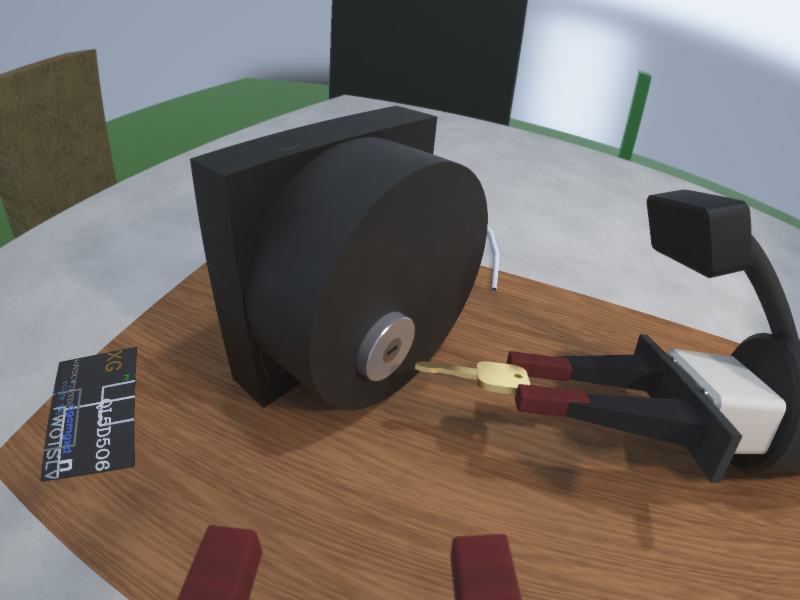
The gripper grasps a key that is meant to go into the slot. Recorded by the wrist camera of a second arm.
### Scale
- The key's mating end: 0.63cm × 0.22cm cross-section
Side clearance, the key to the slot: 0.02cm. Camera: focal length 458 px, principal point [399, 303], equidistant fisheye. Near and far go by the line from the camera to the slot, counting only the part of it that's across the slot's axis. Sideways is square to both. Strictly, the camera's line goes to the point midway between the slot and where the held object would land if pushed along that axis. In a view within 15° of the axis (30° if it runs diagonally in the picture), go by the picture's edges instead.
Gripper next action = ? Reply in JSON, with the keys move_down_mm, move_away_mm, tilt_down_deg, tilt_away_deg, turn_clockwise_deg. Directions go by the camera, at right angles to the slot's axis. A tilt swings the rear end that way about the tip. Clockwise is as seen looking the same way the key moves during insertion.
{"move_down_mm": -0.1, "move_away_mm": -3.6, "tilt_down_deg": 25, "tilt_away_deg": -22, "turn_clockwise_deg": -19}
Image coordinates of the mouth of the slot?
[392, 350]
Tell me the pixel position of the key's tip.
[415, 365]
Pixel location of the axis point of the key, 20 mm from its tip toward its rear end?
[461, 372]
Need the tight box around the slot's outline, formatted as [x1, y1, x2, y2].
[386, 344, 397, 356]
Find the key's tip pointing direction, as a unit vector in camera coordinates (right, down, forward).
[-0.99, -0.14, 0.07]
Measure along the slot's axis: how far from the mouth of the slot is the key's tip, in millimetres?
11.5 mm
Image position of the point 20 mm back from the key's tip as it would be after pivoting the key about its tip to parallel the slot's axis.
[453, 389]
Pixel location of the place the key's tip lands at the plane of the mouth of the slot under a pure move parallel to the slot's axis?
[395, 352]
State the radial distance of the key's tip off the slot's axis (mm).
3.6 mm
